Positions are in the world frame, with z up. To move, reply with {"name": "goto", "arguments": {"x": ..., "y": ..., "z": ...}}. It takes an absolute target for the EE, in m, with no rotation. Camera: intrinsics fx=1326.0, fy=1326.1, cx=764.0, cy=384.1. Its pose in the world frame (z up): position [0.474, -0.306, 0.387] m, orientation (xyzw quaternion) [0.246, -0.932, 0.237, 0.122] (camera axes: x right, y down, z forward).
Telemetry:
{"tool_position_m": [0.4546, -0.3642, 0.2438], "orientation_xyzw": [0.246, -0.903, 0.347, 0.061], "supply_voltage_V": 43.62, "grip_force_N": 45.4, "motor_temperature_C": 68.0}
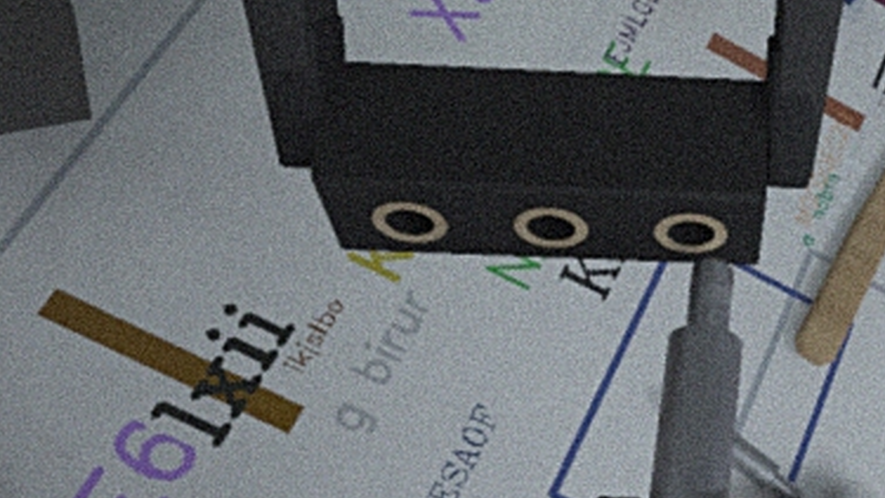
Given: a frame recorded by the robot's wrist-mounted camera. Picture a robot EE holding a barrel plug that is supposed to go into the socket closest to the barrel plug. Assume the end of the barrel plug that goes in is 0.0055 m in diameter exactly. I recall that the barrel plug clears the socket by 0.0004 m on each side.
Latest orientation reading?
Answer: [0.246, -0.903, 0.347, 0.061]
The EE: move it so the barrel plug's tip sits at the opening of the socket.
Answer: {"name": "goto", "arguments": {"x": 0.4591, "y": -0.3671, "z": 0.2429}}
